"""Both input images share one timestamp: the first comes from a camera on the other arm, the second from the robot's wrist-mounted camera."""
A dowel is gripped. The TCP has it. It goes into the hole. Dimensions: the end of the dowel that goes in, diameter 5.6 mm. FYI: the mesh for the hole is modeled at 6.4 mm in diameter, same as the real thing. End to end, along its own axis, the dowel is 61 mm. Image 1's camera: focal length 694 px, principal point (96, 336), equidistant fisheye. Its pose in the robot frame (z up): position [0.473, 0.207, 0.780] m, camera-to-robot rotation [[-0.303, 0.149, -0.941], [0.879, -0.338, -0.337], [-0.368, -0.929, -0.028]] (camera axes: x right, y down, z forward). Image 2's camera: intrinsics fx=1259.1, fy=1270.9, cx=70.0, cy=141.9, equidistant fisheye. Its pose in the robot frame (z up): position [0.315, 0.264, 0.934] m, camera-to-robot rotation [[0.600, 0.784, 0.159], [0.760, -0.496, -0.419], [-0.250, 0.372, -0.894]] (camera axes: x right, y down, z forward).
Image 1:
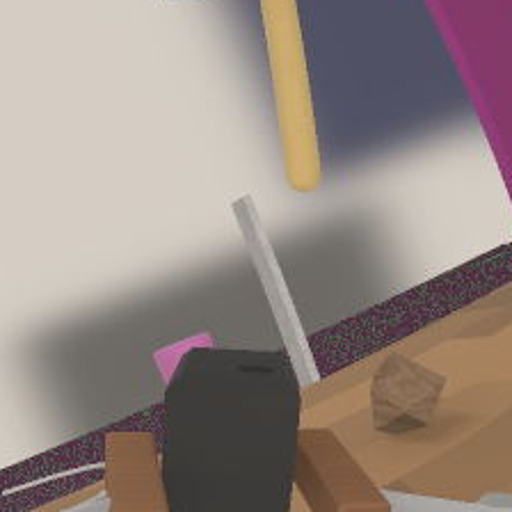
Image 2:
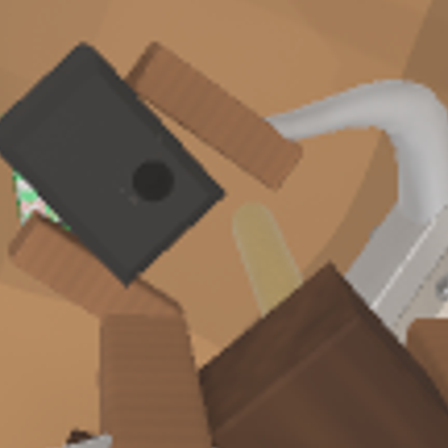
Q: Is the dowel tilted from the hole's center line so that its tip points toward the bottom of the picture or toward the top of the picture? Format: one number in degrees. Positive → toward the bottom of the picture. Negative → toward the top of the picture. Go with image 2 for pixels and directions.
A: -7
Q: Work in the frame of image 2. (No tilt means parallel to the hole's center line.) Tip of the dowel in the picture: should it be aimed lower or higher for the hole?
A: lower
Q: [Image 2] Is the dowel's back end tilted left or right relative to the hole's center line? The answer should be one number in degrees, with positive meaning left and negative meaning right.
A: 5
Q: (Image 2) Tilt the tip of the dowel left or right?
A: Left
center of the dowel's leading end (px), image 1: (305, 192)
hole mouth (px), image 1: (256, 369)
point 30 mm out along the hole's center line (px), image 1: (264, 190)
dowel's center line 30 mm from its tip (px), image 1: (278, 8)
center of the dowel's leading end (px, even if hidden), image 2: (250, 217)
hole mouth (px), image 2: (153, 181)
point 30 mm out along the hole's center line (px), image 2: (187, 220)
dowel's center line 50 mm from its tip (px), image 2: (318, 386)
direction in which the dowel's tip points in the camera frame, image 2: [0.00, -0.26, 0.97]
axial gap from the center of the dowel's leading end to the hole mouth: 29.8 mm
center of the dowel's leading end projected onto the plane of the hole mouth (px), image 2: (207, 179)
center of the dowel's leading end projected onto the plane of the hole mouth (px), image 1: (295, 378)
